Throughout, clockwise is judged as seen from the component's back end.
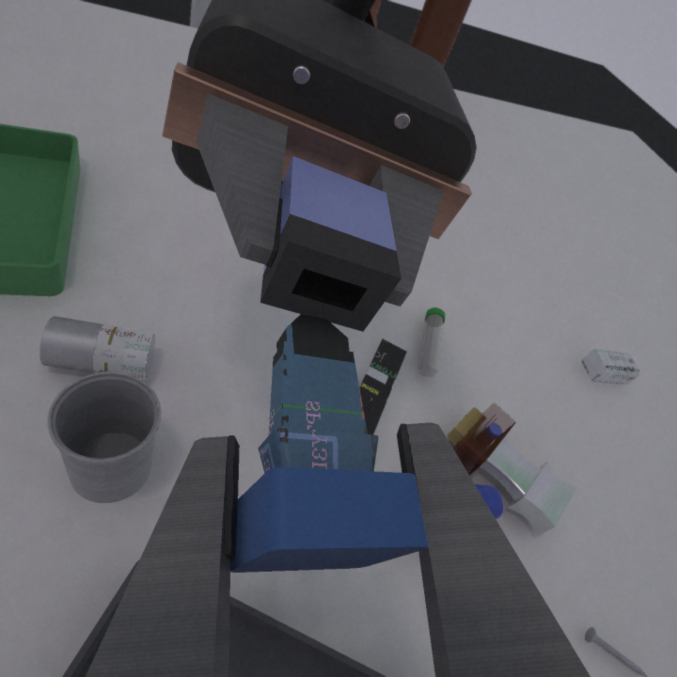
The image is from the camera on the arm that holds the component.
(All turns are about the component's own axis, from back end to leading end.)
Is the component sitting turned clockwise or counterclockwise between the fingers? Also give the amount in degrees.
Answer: clockwise, 23 degrees
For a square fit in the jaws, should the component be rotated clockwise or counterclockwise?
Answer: counterclockwise
